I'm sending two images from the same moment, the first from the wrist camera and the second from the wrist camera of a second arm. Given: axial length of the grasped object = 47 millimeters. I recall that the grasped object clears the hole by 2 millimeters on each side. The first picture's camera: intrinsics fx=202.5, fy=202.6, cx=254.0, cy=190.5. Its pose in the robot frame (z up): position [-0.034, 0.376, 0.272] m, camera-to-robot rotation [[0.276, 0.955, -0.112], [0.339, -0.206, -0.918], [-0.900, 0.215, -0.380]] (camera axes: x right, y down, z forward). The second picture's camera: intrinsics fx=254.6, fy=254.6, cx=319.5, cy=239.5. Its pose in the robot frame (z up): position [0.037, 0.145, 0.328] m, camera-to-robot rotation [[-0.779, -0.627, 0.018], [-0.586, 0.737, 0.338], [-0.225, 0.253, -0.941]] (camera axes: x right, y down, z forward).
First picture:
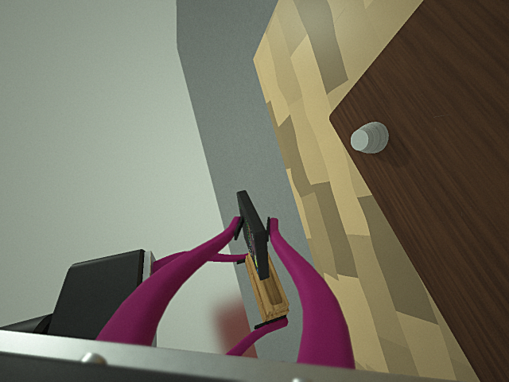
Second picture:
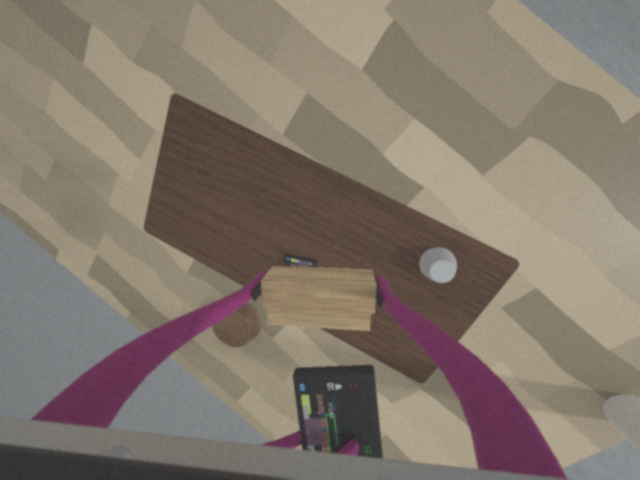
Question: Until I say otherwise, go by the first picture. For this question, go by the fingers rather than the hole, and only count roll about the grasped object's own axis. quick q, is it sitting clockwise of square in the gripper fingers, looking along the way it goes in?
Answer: no
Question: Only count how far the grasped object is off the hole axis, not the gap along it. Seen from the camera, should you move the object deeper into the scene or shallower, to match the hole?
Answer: Shallower
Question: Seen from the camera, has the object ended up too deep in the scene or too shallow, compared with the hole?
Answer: Too deep
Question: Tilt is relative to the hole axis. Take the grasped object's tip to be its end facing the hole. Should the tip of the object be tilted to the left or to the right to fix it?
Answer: The tip should be tilted to the left.
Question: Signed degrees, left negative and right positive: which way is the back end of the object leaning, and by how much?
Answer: -11.0°
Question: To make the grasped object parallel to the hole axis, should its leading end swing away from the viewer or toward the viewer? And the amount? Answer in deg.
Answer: 1.9° away
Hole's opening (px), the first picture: [267, 275]
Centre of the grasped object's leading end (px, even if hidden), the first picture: [255, 255]
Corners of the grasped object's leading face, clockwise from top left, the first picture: [245, 237], [250, 236], [267, 277], [261, 279]
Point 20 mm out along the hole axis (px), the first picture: [271, 262]
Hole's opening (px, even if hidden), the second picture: [319, 318]
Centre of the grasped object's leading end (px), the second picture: [332, 368]
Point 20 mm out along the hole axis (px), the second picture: [319, 352]
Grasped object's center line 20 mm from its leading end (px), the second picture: [337, 406]
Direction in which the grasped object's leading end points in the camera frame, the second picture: [-0.11, -0.99, -0.09]
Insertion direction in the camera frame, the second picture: [0.00, -0.97, -0.25]
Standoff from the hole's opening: 21.3 mm
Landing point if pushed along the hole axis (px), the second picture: [333, 330]
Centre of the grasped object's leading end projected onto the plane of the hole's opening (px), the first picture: [252, 269]
